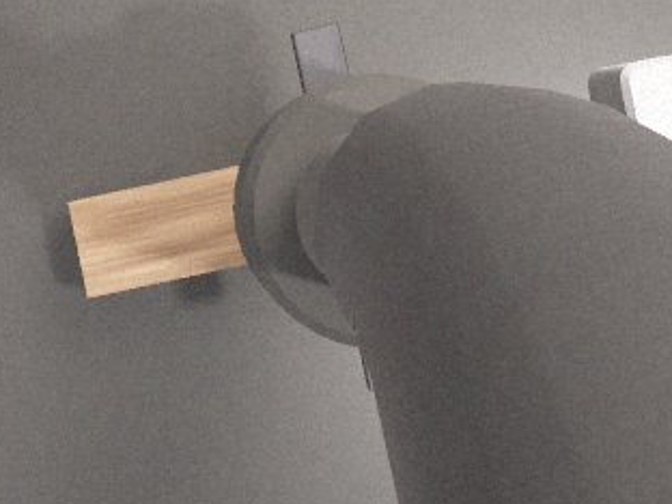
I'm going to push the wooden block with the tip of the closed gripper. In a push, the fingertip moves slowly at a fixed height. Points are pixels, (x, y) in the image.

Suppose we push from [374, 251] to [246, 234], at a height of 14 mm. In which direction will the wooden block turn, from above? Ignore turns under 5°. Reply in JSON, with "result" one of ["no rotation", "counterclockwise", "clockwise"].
{"result": "no rotation"}
